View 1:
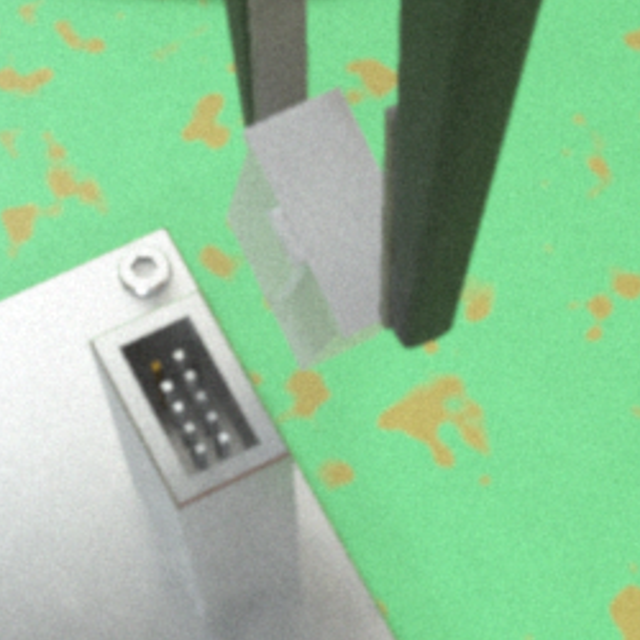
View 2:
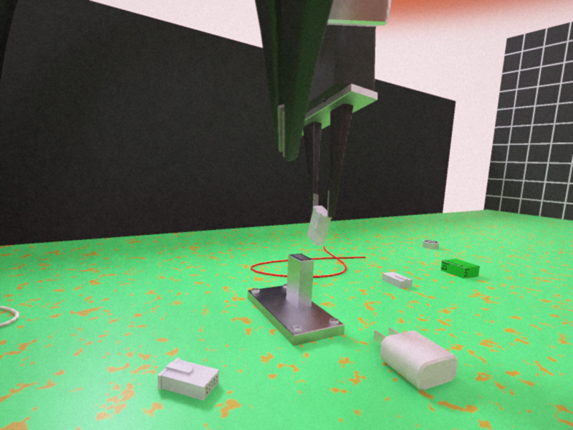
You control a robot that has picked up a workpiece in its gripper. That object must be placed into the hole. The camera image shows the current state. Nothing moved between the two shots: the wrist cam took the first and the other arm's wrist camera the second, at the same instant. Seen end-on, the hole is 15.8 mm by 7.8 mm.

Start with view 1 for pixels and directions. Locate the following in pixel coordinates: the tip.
(300, 278)
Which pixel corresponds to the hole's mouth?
(188, 394)
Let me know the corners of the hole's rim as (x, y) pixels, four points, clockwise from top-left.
(117, 346), (188, 313), (260, 443), (188, 478)
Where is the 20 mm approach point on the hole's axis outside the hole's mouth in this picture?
(168, 295)
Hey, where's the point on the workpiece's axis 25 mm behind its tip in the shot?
(338, 218)
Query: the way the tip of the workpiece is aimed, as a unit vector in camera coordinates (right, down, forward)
[-0.14, 0.03, 0.99]
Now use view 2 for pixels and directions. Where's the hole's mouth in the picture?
(301, 257)
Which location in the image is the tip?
(315, 240)
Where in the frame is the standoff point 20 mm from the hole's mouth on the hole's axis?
(302, 232)
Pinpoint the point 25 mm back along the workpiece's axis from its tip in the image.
(322, 213)
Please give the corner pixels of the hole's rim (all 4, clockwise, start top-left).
(292, 254), (300, 254), (310, 259), (301, 260)
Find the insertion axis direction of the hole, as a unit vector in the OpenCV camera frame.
[-0.05, 0.99, 0.15]
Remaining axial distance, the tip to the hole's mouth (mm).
13 mm
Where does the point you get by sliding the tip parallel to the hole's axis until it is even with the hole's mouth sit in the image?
(314, 255)
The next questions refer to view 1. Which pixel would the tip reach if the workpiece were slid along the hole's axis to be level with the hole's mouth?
(303, 343)
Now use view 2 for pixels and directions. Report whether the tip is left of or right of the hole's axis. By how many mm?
right, 11 mm
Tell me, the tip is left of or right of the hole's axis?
right
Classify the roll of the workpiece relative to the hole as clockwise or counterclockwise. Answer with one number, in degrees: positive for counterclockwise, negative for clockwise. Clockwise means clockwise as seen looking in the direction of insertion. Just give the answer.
0
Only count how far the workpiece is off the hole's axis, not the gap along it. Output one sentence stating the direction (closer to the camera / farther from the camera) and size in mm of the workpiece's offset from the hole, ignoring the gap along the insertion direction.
The workpiece is 6 mm farther from the camera.
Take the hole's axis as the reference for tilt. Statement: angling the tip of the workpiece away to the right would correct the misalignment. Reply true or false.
true
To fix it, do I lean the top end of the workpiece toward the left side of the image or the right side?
Left side
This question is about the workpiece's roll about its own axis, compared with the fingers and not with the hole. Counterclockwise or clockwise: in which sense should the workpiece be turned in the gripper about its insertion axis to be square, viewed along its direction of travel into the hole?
Counterclockwise
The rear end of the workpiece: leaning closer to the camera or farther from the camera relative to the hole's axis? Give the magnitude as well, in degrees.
closer, 18 deg
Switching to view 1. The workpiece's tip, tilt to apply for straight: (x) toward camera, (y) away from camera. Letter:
x
